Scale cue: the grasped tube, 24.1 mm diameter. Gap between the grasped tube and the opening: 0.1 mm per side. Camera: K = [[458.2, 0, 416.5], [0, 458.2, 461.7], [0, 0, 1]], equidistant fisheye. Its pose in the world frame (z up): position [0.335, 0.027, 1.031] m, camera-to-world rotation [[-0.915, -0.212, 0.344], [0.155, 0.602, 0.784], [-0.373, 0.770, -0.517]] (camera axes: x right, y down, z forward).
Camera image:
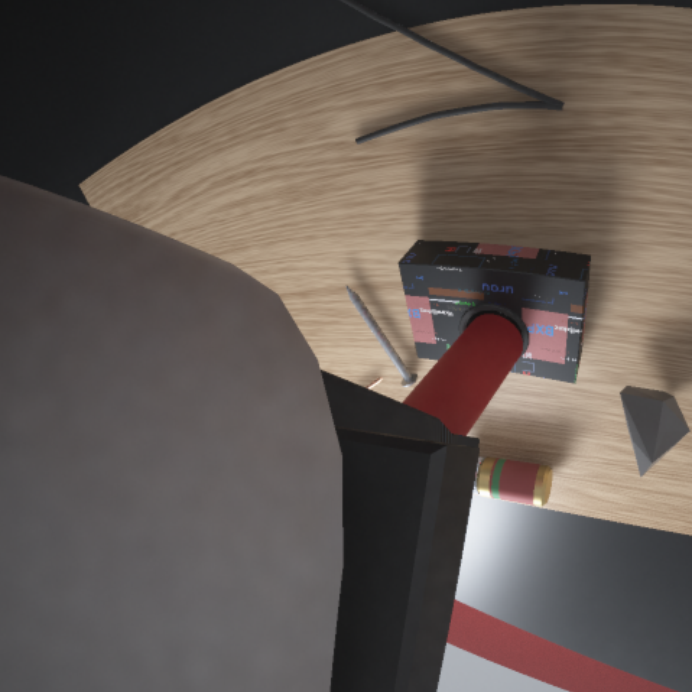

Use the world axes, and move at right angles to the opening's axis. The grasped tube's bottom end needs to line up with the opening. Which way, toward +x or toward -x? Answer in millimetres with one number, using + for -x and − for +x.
-1.6

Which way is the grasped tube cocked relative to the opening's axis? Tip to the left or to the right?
right

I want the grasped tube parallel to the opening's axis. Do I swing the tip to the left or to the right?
left

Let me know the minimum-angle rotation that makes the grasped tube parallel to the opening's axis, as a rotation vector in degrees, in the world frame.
[-4, -8, 0]

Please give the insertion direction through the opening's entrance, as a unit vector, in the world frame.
[0.00, 0.00, -1.00]
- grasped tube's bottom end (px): [495, 339]
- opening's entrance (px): [493, 335]
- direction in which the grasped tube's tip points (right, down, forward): [0.51, -0.69, 0.52]
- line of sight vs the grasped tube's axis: 41°
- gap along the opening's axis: 2.0 mm
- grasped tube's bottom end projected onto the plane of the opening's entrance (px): [497, 336]
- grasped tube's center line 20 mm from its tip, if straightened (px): [482, 371]
